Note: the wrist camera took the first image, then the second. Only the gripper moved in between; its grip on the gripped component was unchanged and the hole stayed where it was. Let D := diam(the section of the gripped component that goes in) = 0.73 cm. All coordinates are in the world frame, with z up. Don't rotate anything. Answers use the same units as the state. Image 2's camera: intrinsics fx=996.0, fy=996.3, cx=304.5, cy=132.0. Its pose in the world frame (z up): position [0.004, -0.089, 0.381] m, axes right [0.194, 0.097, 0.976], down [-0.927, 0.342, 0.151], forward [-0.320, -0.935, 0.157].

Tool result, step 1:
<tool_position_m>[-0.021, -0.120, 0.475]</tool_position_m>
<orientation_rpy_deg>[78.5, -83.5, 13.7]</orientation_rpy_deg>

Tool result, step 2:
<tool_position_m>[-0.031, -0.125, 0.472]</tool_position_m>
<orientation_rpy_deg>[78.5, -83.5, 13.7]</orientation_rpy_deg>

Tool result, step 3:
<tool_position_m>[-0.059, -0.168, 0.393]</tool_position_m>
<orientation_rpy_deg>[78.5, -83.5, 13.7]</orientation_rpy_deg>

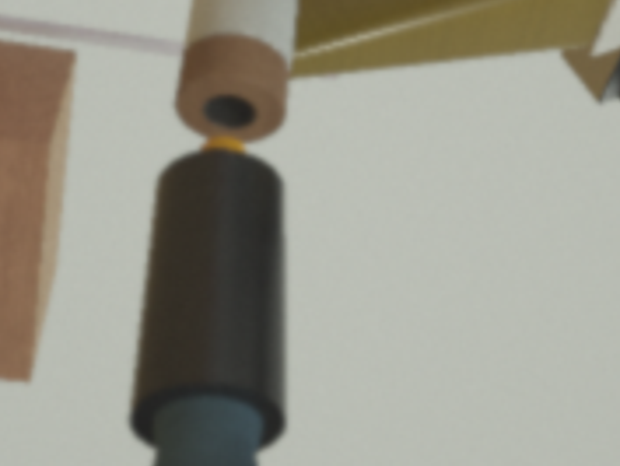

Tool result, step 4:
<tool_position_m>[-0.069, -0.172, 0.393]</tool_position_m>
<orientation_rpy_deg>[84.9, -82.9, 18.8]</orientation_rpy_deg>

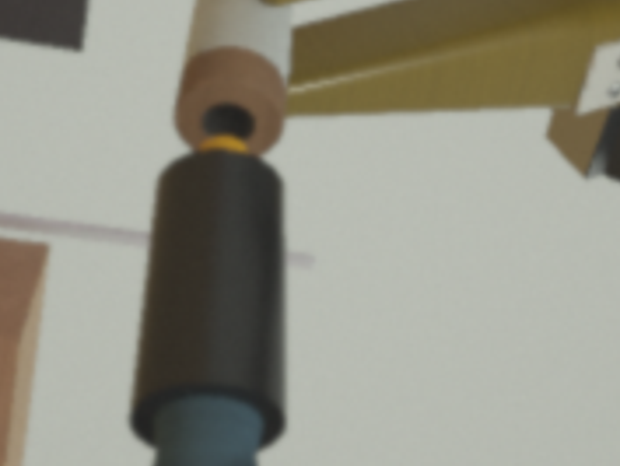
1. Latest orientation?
[84.9, -82.9, 18.8]
